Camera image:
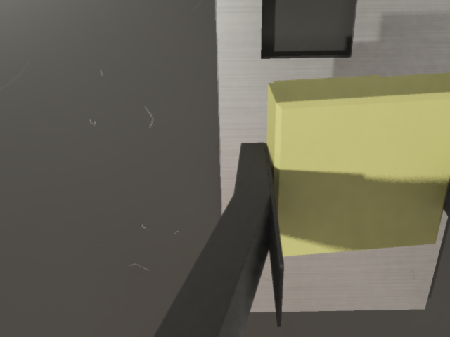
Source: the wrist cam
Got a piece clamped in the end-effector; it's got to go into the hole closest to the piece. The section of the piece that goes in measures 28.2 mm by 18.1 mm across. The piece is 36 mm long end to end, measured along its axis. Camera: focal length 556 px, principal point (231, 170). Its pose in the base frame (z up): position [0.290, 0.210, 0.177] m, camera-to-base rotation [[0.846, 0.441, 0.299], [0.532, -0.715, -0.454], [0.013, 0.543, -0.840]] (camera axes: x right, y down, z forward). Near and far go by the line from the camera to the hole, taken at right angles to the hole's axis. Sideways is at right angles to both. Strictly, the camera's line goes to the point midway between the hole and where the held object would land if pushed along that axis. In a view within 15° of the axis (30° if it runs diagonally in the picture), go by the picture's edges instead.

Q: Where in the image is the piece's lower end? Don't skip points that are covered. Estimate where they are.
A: (323, 109)
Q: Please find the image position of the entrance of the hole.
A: (307, 29)
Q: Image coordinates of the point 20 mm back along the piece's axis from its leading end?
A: (344, 145)
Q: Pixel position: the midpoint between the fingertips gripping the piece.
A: (353, 168)
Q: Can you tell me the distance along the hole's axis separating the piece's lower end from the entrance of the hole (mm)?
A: 35
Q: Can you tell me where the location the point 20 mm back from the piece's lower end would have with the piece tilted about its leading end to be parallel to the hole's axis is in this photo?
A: (336, 146)
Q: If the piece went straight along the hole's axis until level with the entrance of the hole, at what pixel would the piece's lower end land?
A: (307, 60)
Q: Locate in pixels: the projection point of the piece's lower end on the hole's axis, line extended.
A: (325, 73)
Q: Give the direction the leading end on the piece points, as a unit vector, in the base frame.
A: [-0.07, -0.06, -1.00]
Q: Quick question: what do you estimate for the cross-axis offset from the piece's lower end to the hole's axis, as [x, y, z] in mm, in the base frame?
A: [-5.9, 8.3, 0.0]
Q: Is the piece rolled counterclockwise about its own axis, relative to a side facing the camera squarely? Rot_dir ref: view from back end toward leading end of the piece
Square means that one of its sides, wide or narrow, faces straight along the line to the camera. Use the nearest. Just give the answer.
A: no
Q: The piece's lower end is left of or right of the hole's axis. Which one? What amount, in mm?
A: 3 mm left
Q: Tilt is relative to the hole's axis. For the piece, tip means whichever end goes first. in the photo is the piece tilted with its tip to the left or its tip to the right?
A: left
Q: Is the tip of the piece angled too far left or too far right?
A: Too far left
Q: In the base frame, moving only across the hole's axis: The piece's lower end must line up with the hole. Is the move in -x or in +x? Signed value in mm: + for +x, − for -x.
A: -6
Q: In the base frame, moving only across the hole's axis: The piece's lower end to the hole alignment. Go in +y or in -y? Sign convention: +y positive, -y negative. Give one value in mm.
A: 8
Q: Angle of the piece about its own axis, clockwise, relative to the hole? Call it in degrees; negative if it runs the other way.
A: 0
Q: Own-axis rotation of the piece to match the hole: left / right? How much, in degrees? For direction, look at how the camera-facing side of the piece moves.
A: 0°
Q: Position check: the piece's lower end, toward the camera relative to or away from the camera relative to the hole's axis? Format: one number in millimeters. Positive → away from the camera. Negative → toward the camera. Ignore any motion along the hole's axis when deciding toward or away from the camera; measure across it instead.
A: 10
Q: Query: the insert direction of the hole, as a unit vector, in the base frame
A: [0.00, 0.00, -1.00]
